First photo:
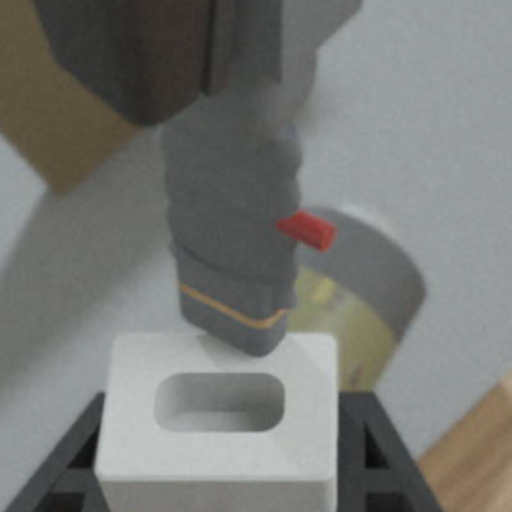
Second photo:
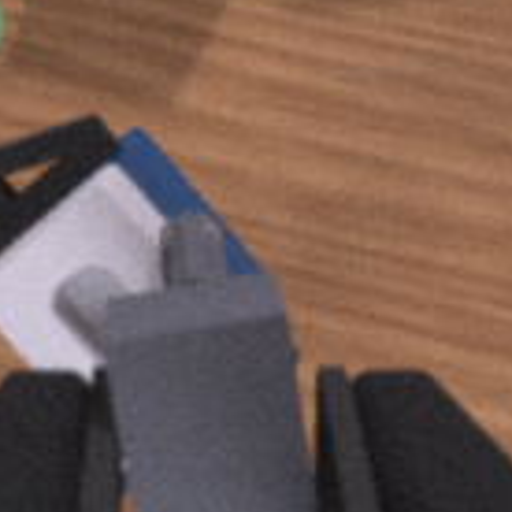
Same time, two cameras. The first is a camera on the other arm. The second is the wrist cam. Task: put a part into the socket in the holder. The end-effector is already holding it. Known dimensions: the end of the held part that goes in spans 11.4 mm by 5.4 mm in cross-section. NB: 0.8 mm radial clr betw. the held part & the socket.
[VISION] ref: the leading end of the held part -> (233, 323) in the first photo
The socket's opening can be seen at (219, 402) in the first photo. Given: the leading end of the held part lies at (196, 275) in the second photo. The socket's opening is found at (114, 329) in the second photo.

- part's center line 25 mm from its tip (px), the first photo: (227, 138)
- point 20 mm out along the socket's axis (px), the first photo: (196, 277)
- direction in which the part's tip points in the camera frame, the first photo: [-0.06, 0.62, 0.78]
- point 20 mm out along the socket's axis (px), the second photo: (86, 396)
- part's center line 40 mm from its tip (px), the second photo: (212, 418)
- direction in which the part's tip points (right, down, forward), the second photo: [-0.01, -0.24, 0.97]
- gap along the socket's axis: 0 mm
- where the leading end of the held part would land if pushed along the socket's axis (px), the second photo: (197, 273)
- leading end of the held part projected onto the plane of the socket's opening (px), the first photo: (233, 325)
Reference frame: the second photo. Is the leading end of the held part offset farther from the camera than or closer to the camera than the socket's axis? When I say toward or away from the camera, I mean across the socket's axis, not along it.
closer
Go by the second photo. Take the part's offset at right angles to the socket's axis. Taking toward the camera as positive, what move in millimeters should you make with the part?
-8 mm
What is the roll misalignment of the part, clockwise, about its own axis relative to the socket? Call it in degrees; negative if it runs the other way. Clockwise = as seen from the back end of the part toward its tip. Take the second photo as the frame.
31
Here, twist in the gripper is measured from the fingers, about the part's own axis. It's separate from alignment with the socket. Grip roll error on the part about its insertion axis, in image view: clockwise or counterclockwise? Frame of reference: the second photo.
counterclockwise
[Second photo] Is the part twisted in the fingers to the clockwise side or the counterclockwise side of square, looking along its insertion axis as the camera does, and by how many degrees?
the counterclockwise side, 10 degrees
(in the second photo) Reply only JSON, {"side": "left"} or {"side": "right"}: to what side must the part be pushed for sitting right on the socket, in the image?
{"side": "left"}
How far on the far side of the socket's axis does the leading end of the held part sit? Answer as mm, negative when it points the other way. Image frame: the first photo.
9
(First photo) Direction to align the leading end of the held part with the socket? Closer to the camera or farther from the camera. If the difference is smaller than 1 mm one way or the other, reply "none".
closer
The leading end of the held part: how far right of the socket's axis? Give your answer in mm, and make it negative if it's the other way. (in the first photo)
3
